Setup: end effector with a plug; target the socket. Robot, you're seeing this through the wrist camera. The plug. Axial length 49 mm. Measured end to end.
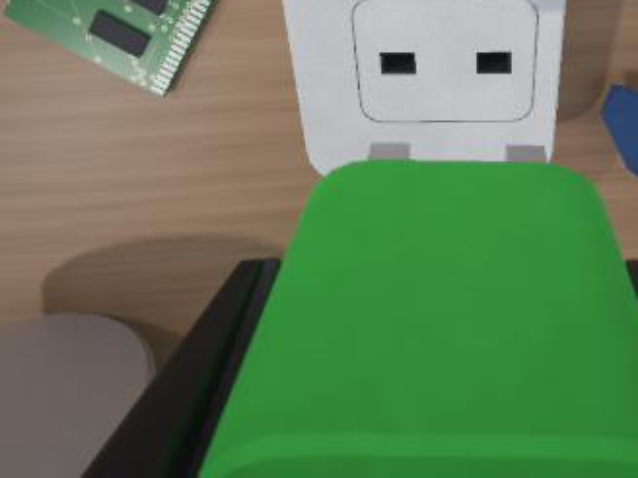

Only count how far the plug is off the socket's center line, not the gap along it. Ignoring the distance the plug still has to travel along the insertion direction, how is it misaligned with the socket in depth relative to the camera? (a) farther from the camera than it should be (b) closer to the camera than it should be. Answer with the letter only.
b
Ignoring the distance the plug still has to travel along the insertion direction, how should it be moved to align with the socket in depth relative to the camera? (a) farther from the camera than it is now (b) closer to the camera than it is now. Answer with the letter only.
a
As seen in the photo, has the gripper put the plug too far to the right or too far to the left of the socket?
It has put it too far to the right.
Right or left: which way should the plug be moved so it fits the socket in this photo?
left
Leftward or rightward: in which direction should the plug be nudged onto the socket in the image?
Leftward
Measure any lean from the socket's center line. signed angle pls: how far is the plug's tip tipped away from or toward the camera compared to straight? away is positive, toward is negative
+2.2°
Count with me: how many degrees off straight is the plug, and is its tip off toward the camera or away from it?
2.2 degrees, away from the camera.
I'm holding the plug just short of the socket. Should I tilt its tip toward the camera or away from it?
Toward the camera.
